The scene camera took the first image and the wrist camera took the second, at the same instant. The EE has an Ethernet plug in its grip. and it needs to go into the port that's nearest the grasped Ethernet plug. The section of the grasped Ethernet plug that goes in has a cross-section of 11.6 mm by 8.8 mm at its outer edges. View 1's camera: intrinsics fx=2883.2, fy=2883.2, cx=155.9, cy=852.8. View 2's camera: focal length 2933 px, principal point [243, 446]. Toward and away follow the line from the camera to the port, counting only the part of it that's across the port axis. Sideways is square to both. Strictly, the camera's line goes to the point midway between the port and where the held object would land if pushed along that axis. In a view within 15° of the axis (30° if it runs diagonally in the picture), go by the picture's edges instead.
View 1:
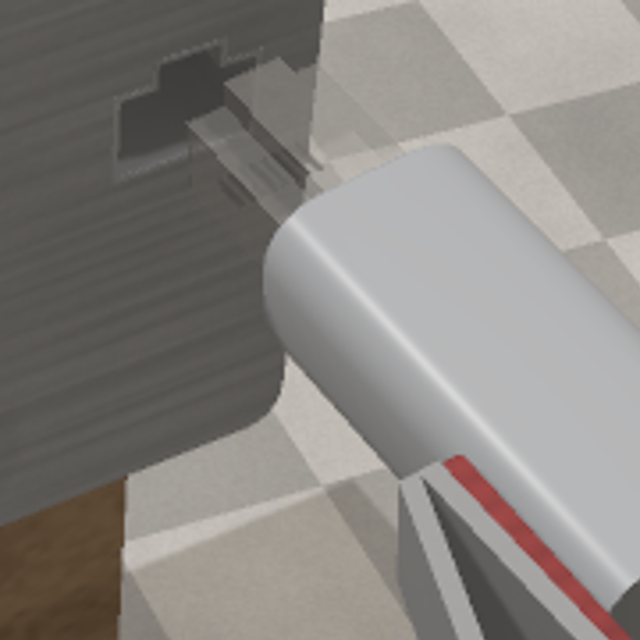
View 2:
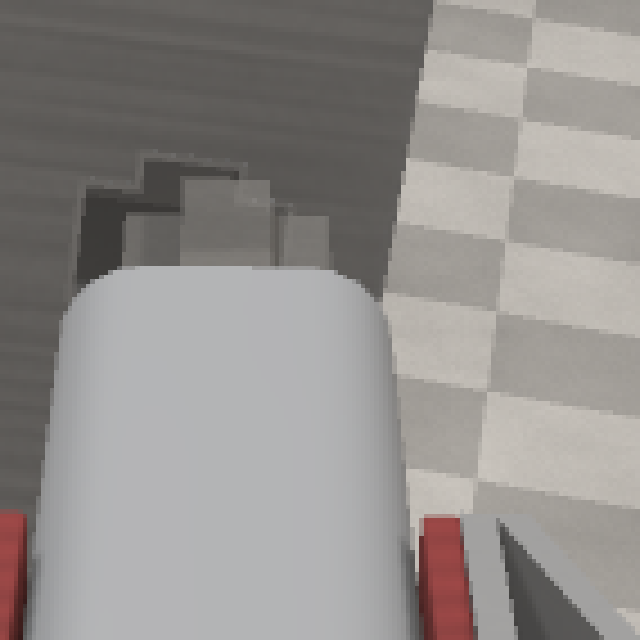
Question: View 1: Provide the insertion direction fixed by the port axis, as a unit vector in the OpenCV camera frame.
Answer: [-0.52, -0.69, 0.50]

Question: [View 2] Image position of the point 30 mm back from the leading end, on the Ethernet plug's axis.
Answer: [223, 520]

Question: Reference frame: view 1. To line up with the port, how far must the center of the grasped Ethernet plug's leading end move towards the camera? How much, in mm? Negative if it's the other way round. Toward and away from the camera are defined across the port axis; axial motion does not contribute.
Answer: -0.1

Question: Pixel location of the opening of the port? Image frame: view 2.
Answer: [180, 252]

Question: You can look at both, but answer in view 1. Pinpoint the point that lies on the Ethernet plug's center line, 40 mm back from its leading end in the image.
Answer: [564, 455]

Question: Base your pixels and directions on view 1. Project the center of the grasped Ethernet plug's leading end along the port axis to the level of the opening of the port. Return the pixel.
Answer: [216, 86]

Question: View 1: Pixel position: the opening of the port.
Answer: [186, 116]

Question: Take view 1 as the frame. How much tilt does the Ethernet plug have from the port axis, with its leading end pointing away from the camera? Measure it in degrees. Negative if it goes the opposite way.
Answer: 0

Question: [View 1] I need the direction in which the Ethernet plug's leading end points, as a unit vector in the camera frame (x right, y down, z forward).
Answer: [-0.52, -0.69, 0.50]

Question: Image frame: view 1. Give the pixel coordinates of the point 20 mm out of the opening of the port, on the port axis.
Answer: [329, 271]

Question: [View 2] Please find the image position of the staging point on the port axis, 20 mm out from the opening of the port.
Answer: [173, 407]

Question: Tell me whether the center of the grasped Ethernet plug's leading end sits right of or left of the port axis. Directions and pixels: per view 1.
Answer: Right

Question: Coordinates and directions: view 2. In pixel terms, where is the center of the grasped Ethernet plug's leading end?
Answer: [226, 264]

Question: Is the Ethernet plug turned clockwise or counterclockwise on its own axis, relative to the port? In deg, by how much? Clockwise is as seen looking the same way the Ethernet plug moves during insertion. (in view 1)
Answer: Counterclockwise, 7 deg

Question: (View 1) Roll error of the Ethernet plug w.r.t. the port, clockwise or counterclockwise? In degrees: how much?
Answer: Counterclockwise, 7 deg

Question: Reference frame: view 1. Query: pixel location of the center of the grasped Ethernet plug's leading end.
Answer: [252, 124]

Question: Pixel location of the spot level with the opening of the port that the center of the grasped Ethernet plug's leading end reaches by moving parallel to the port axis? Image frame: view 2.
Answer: [226, 228]
